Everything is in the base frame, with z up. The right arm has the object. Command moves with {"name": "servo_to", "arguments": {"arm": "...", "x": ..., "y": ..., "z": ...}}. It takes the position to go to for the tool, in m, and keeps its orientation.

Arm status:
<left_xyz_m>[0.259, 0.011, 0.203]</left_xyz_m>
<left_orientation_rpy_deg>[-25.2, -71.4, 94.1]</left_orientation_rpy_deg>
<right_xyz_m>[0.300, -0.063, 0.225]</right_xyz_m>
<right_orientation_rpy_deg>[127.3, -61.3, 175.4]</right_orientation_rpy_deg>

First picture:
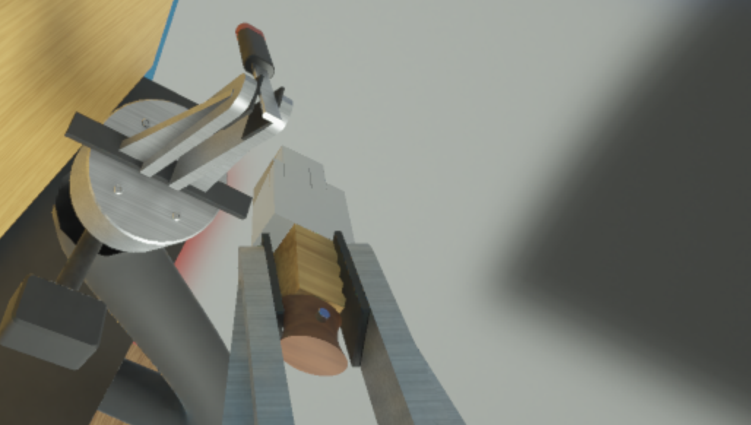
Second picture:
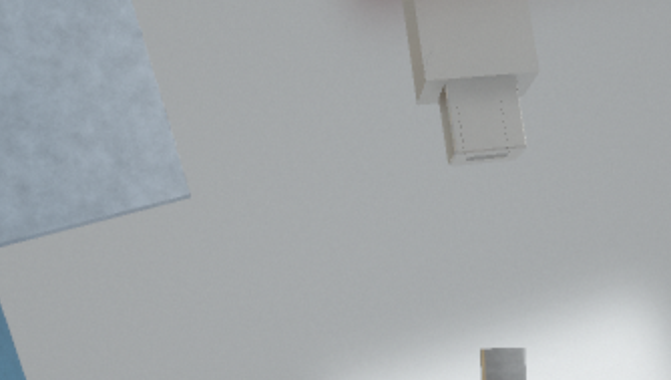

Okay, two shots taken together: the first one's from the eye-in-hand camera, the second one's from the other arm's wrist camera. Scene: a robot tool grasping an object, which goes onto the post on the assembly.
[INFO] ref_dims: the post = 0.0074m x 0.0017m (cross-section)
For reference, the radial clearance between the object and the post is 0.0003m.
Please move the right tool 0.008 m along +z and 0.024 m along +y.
{"name": "servo_to", "arguments": {"arm": "right", "x": 0.300, "y": -0.039, "z": 0.233}}
